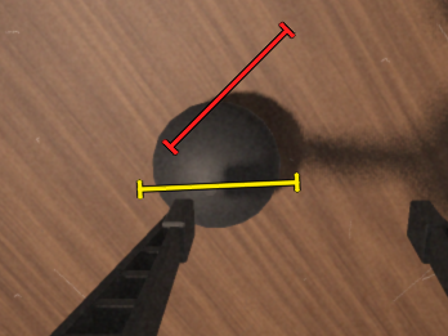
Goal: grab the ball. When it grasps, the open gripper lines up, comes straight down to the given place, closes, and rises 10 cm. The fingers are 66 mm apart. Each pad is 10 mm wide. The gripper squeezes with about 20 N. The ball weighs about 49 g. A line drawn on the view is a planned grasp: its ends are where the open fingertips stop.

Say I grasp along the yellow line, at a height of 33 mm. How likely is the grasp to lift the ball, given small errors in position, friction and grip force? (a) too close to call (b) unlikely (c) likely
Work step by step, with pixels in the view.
Open fingertips: (139, 189) and (296, 182)
Way in: clear.
The fingers overlap it by 21 mm from their tips.
Width at the pads: 50 mm
Once gripped, the pads press on it about 10° from head-on.
Weight: about 49 g
Center of mass: (217, 164), 7 mm horizontally from the middle of where it's gripped
The pads can hold that.
Answer: c
